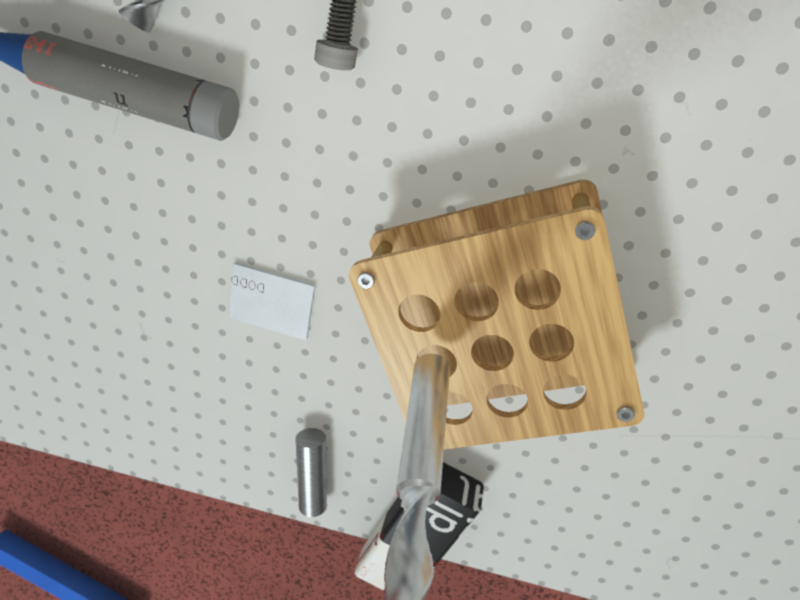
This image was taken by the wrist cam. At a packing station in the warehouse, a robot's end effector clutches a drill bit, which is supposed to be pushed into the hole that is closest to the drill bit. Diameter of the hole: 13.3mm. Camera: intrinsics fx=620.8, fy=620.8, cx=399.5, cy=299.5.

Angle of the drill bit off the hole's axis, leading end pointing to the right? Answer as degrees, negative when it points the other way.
-7
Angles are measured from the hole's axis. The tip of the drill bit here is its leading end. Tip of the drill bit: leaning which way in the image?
Left
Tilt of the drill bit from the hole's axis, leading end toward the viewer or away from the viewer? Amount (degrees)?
toward, 9 deg
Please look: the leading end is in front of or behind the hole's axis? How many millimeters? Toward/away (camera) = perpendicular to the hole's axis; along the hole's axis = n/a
in front, 5.6 mm
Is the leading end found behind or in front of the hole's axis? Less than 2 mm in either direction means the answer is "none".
in front
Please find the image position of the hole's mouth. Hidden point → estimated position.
(436, 362)
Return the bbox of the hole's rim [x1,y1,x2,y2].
[416, 345, 456, 380]
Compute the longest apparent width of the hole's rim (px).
41 px
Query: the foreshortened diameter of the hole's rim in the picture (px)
34 px
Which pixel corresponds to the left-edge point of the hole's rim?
(416, 356)
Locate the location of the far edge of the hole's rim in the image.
(431, 379)
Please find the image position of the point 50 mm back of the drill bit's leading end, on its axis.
(416, 508)
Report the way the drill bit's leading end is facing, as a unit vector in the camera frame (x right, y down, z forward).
[0.12, -0.61, 0.78]
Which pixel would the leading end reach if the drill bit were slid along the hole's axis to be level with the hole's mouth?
(437, 347)
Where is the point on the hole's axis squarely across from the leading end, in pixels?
(431, 380)
